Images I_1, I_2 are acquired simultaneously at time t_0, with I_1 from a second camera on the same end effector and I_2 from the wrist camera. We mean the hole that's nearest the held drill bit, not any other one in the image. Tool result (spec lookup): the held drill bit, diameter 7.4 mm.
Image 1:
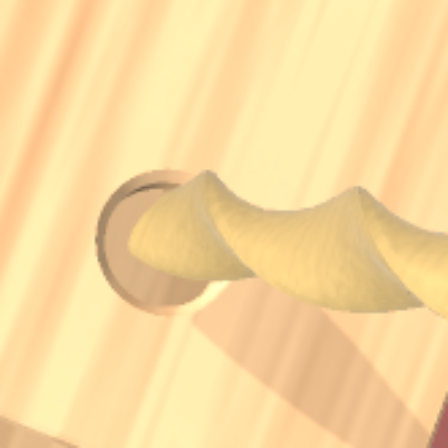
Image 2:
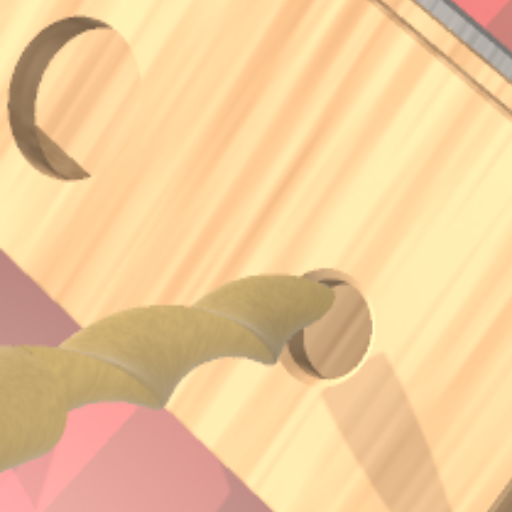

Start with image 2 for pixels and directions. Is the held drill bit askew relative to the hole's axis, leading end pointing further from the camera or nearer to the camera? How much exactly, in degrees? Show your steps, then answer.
Leading end at (299, 308)
30 mm back along its center line: (118, 368)
If it were straight, that would be at (39, 240)
The difference has a component of 84.5 px nearer to the camera
At about 11.66 px/mm, that's 84.5 / 11.66 = 7.2 mm
Its rear end leans asin(7.2 / 30) = 14° that way, so its leading end points further from the camera
So: 14° further

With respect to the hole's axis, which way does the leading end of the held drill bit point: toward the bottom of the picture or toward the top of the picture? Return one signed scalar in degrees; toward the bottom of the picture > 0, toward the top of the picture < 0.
-14

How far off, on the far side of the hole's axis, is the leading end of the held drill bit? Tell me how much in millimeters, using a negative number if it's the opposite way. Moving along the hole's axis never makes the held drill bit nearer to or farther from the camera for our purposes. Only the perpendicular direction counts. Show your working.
Image 2: leading end at (299, 308), hole at (323, 327)
Image 1: leading end at (169, 219), hole at (168, 242)
Let g be the gap along the axis, d the offset away from image 2's camera, and s the offset downward in image 2
s ≈ -1.1 mm
In image 2 it looks 2.3 mm out along the axis: 0.58 g + 0.81 d = 2.3
In image 1 it looks 1.0 mm out along the axis: 0.26 g - 0.81 d - 0.53 s = 1.0
Solving: g = 3.2 mm, d = 0.5 mm
So: 0.5
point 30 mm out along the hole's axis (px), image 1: (283, 157)
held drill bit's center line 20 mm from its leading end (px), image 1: (320, 244)
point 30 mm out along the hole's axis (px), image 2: (75, 266)
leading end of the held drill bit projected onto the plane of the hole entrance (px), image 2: (320, 314)
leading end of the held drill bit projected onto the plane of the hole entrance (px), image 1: (159, 227)

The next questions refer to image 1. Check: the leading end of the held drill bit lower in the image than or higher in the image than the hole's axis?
higher

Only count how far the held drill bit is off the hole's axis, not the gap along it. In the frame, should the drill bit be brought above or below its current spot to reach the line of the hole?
Below

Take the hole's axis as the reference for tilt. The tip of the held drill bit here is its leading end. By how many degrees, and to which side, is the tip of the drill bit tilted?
15° to the left

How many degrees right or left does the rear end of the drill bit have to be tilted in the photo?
15° left.
